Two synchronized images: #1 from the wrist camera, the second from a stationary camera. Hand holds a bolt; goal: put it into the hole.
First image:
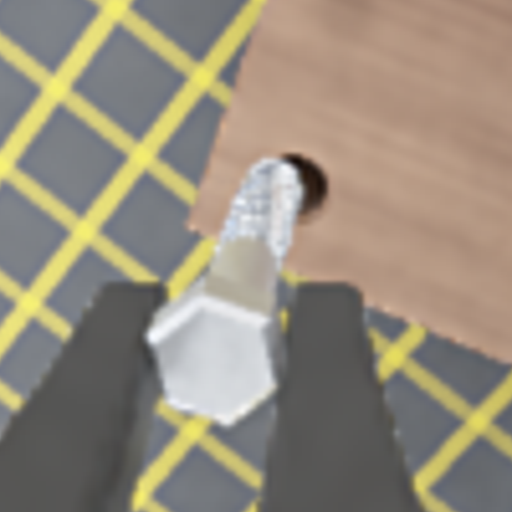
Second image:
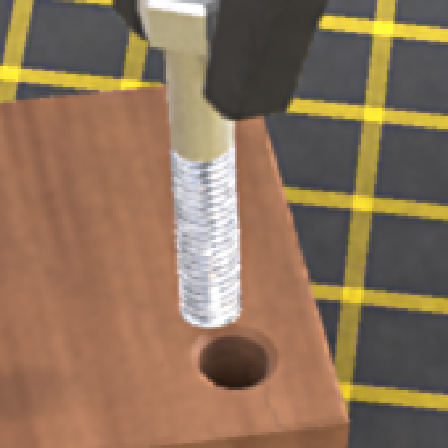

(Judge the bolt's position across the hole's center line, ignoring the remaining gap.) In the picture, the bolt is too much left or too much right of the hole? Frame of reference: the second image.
Too much left
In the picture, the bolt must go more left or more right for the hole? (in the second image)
More right
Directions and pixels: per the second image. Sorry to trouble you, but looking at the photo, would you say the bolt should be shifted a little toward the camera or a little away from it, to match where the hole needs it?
away
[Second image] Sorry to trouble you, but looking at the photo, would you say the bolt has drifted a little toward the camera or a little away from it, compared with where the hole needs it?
toward
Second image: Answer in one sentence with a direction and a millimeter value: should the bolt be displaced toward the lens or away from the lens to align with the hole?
It should be displaced 1.6 mm away from the lens.
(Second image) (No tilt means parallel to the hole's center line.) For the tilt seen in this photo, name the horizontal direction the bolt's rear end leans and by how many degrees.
Left, 5.8°
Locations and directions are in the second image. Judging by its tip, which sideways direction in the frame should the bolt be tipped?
Left
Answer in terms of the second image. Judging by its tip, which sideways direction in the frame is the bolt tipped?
Right
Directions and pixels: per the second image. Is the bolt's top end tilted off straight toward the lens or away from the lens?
Away from the lens, 7.2 degrees.
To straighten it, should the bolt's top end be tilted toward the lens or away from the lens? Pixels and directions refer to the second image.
Toward the lens, 7.2 degrees.
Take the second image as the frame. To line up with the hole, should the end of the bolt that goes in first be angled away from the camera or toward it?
away
